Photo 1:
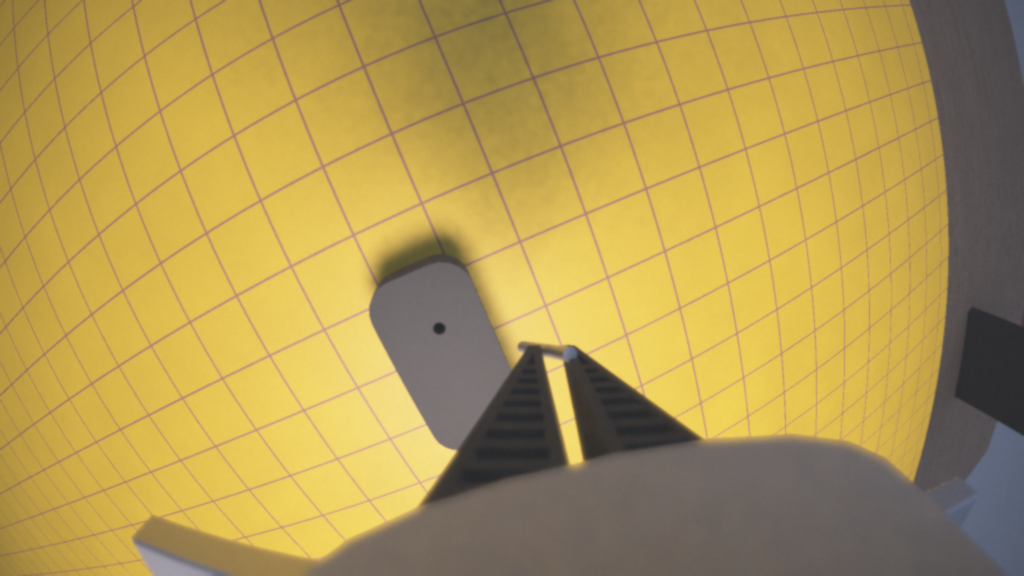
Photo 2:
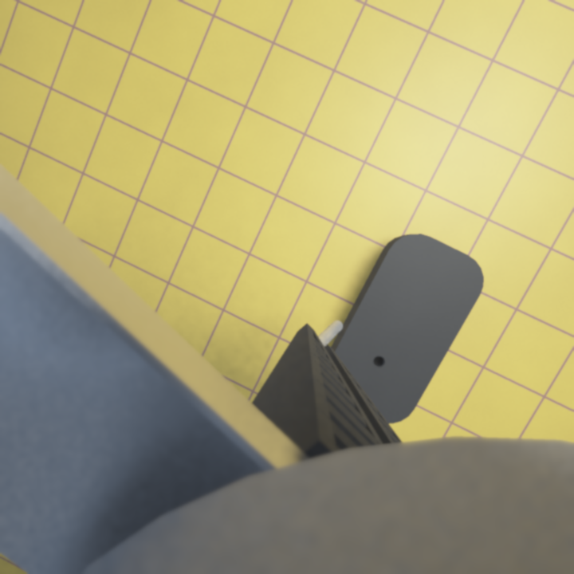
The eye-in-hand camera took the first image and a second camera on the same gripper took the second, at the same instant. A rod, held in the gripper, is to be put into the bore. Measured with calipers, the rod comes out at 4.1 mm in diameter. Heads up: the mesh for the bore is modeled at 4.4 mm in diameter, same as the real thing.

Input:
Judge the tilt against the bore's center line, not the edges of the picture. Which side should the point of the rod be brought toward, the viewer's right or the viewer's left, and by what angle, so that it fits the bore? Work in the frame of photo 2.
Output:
The viewer's left, 19.5°

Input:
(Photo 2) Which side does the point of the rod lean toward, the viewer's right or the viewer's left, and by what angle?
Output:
The viewer's right, 19.5°

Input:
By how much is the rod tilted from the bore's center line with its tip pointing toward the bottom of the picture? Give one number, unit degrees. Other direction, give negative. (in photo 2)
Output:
-6.0

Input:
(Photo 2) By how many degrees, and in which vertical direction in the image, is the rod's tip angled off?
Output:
6.0° up

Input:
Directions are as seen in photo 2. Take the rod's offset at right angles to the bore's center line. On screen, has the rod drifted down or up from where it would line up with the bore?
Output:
Up

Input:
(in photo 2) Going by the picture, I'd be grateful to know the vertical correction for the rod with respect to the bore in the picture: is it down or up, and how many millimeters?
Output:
Down, 20.3 mm

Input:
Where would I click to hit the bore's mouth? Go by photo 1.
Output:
[439, 328]

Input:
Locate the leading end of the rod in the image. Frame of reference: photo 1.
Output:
[523, 346]

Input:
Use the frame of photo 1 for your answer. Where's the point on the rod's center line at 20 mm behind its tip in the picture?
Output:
[545, 350]

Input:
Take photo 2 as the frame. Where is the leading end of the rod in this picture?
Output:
[337, 325]

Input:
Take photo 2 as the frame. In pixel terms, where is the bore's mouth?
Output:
[378, 361]

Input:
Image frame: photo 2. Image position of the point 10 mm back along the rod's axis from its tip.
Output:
[329, 333]

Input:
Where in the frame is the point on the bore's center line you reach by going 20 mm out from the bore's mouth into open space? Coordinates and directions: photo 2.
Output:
[386, 377]

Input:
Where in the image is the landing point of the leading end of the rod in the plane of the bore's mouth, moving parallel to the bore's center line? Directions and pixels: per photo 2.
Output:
[335, 314]

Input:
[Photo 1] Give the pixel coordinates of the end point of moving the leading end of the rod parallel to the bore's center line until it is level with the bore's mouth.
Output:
[511, 323]
